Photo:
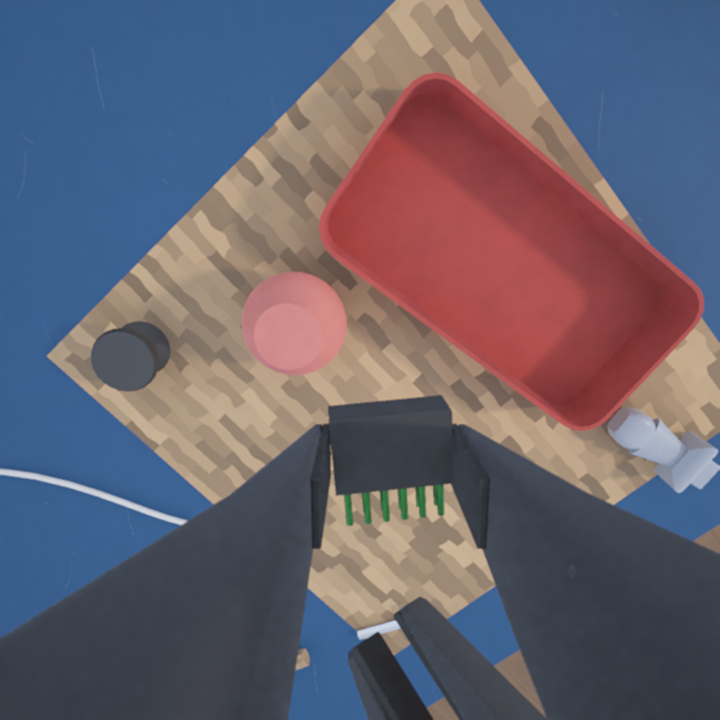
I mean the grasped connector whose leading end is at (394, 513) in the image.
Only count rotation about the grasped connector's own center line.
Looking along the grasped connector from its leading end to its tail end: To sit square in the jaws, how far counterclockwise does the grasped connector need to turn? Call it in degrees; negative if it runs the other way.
4
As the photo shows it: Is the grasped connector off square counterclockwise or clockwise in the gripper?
Counterclockwise
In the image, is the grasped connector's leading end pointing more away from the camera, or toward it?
Away
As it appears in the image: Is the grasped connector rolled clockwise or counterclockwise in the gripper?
Counterclockwise
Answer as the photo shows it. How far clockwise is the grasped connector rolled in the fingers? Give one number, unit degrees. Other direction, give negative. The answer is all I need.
-4
